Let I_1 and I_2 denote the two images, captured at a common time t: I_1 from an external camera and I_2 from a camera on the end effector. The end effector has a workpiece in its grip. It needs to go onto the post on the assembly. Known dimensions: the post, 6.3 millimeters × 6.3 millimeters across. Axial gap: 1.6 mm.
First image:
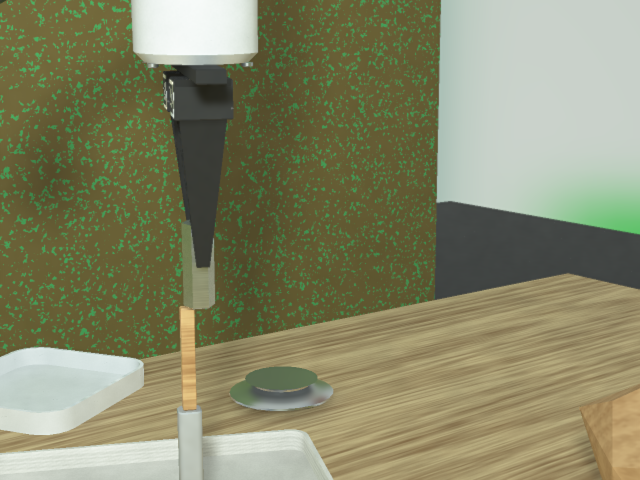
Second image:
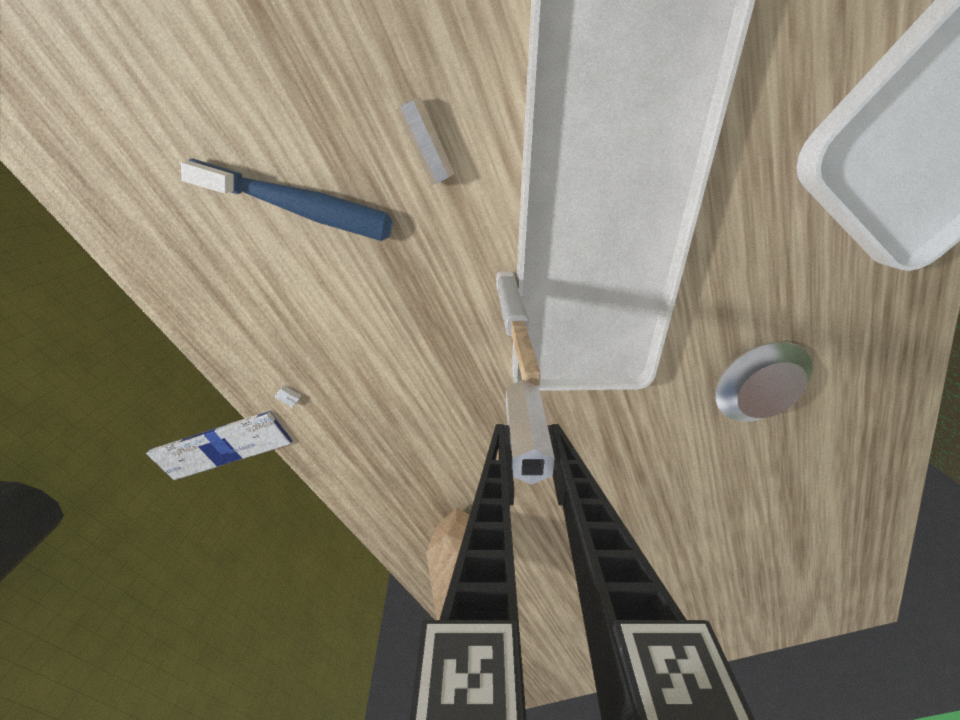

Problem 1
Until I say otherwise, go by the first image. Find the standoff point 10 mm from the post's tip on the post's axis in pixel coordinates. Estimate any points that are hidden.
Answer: [186, 285]
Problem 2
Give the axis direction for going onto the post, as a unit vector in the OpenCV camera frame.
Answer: [0.00, 0.98, 0.19]
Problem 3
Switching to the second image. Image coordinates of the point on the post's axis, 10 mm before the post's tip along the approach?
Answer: [536, 395]
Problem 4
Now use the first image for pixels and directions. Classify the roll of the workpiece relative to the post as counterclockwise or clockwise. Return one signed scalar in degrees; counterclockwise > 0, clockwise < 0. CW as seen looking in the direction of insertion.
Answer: 0
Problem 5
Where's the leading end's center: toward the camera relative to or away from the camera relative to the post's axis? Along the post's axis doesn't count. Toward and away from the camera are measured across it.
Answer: toward
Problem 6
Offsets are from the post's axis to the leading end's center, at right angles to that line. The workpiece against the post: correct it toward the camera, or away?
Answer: away
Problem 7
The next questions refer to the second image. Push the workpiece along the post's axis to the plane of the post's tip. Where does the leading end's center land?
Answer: [521, 392]
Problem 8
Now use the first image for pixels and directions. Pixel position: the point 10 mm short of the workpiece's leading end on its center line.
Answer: [199, 284]
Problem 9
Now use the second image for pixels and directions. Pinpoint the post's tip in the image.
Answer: [532, 380]
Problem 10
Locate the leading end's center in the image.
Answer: [522, 394]
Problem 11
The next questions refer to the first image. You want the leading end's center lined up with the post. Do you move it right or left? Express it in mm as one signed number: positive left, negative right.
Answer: 6
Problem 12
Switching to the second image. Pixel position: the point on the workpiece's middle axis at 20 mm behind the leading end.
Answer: [526, 427]
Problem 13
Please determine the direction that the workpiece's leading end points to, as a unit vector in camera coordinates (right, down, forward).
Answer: [0.00, -0.49, 0.87]
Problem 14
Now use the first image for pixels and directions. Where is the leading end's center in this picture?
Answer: [199, 305]
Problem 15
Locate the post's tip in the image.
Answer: [186, 306]
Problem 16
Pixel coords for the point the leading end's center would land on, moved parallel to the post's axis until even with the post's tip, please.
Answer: [199, 308]
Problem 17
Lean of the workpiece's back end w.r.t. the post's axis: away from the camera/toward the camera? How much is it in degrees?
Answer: 2 degrees toward
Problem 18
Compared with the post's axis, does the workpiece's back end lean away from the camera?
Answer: no
